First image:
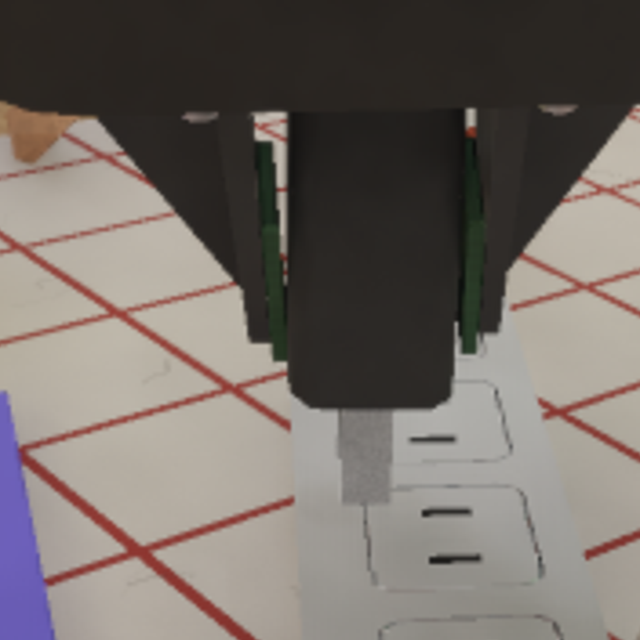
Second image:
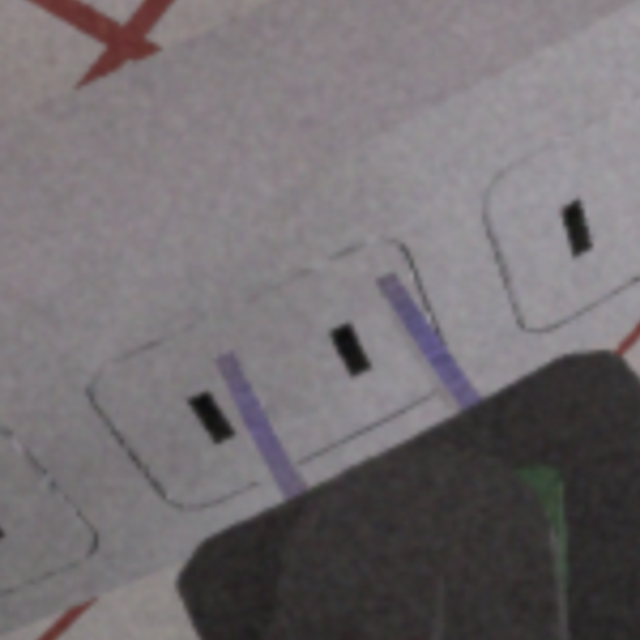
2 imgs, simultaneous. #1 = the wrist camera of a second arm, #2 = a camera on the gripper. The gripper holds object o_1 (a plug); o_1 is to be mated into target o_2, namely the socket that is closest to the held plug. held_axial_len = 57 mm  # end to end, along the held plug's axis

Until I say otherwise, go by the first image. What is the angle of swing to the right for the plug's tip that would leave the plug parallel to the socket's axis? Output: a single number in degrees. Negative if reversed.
3

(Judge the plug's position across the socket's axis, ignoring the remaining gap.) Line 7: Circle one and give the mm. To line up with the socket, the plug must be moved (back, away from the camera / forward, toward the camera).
Forward, toward the camera, 3 mm

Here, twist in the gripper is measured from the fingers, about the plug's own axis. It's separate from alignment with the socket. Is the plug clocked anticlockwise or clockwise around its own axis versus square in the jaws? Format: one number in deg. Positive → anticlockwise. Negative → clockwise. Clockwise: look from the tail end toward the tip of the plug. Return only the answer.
0

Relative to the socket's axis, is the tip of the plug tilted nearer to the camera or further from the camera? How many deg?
0 deg

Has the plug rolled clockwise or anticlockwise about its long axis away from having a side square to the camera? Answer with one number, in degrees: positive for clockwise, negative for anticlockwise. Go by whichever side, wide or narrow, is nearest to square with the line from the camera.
-4

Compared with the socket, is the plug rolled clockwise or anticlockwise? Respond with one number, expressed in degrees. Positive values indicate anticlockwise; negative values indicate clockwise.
0
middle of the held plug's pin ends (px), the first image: (362, 479)
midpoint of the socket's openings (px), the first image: (450, 534)
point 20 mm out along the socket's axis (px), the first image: (450, 398)
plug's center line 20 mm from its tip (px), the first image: (366, 339)
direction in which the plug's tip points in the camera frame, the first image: [-0.09, 0.83, 0.55]
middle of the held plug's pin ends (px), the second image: (314, 336)
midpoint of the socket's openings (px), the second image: (281, 384)
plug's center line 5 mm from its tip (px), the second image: (342, 384)
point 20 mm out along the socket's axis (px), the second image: (385, 567)
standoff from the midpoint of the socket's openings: 0.7 cm
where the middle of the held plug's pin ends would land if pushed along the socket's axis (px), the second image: (281, 279)
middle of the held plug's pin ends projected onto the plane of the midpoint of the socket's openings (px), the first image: (364, 523)
